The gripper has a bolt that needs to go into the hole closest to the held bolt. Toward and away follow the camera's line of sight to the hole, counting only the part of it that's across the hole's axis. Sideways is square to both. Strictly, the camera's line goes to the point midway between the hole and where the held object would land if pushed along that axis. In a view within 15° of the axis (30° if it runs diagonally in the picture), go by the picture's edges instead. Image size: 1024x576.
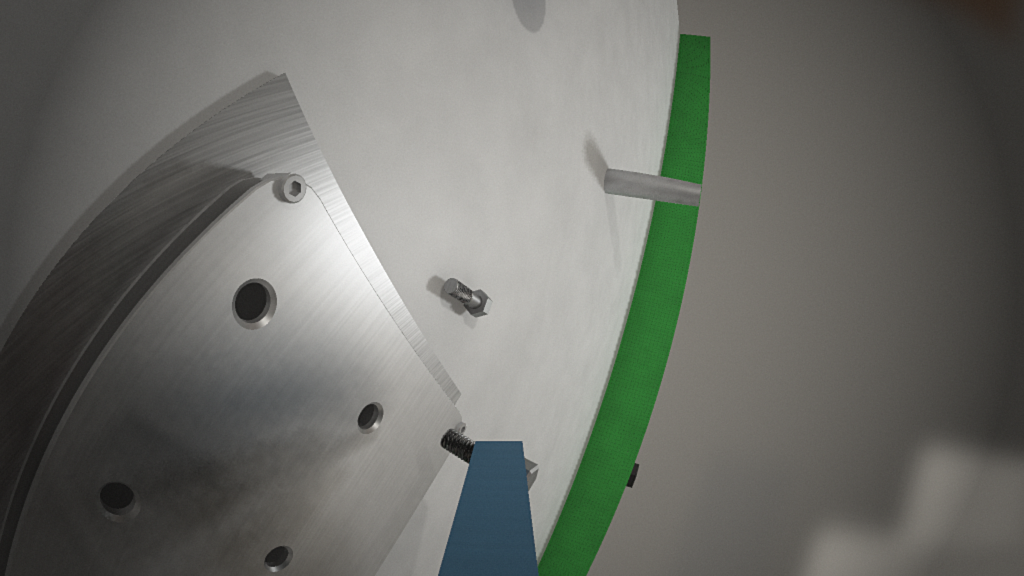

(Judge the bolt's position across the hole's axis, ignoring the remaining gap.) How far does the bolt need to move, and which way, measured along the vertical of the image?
7.0 mm toward the bottom

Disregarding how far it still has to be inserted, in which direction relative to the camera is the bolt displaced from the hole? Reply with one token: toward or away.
away

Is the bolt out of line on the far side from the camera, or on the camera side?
On the far side from the camera, 18.4 mm.

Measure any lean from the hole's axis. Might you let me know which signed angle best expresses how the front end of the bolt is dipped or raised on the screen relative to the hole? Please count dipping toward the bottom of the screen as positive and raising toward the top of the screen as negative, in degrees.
-5°

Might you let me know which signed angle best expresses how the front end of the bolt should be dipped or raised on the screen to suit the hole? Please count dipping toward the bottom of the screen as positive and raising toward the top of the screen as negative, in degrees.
+5°
